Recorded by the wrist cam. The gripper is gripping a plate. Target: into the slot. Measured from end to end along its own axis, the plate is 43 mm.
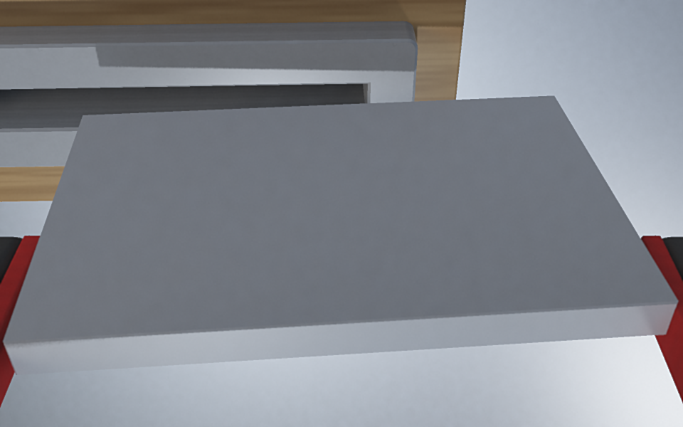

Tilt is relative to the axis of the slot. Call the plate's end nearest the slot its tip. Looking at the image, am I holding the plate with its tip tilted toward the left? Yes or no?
Yes
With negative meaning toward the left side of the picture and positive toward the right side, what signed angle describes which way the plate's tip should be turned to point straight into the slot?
+3°
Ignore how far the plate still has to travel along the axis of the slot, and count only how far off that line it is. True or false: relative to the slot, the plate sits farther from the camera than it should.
False
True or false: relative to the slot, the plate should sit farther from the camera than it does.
True
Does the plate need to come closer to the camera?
No.
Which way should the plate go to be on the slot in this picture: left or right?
left
